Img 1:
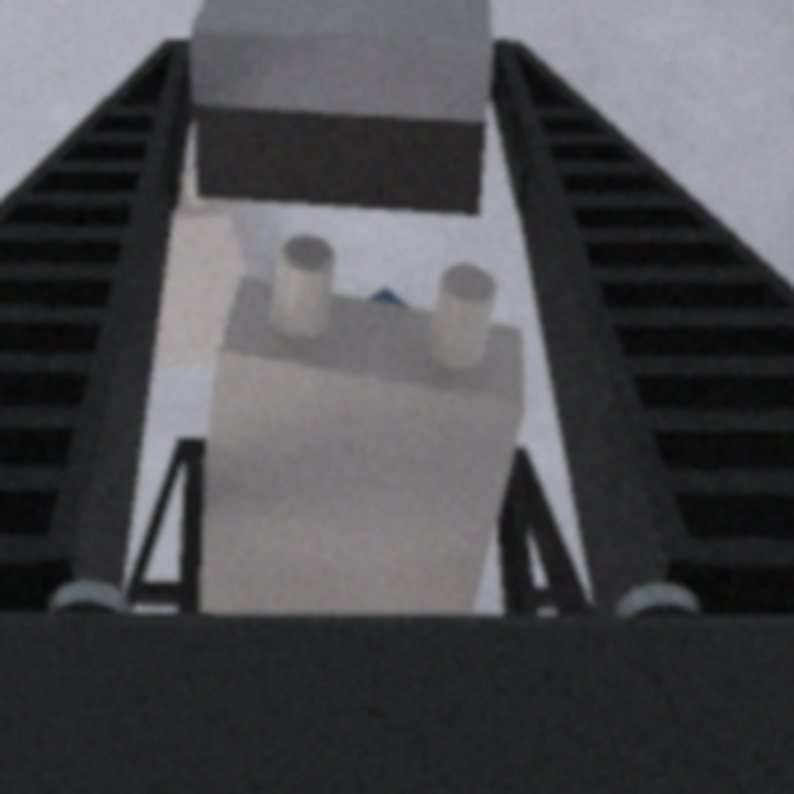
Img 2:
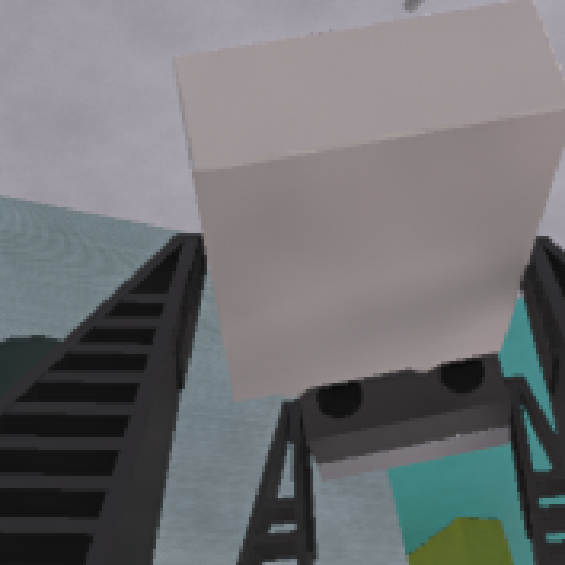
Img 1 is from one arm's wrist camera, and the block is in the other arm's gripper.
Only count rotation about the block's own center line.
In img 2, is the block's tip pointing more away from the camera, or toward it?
Away

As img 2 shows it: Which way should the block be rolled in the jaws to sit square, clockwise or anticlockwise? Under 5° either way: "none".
Clockwise
